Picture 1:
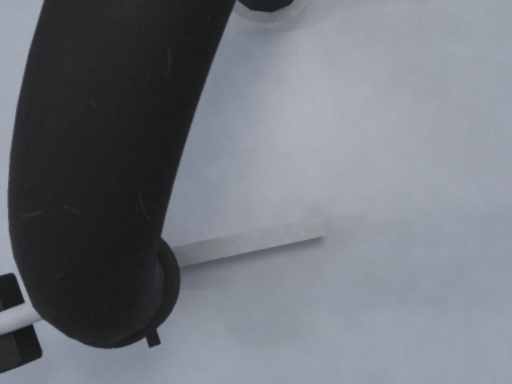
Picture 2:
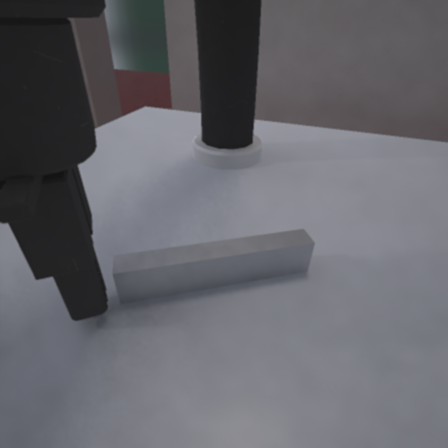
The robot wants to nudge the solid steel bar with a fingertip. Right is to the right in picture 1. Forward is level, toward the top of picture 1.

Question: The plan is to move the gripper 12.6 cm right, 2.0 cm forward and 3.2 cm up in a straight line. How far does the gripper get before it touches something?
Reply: About 0.7 cm
